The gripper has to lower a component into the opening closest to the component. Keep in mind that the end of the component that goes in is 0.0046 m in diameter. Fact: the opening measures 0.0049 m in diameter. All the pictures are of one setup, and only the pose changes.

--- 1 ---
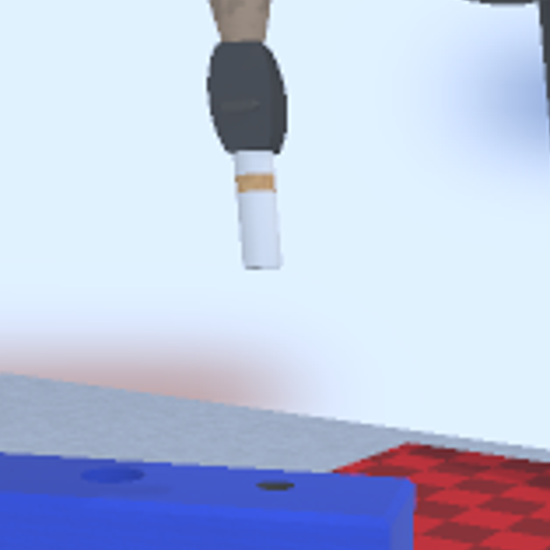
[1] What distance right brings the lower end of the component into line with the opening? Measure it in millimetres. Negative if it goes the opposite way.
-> 1.2
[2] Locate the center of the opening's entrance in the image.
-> [275, 485]

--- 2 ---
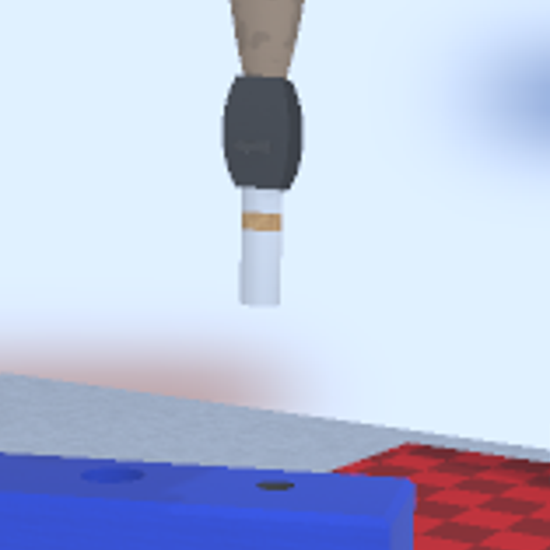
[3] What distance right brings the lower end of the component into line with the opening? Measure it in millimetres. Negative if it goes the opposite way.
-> 1.6
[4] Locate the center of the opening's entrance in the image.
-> [275, 485]

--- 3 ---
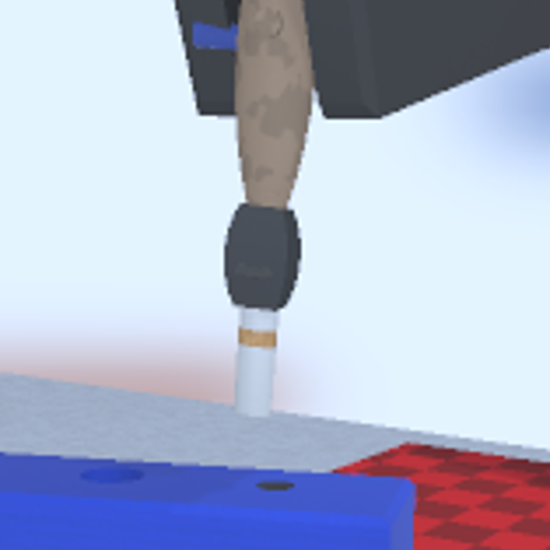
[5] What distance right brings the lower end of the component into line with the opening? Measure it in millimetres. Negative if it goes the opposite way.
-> 2.7
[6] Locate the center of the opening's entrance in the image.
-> [275, 485]

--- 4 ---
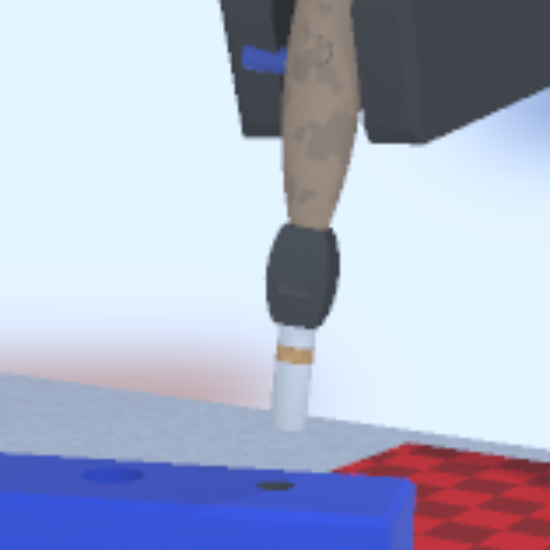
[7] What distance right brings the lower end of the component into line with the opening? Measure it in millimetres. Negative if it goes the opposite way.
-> -1.6
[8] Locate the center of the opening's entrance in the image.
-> [275, 485]
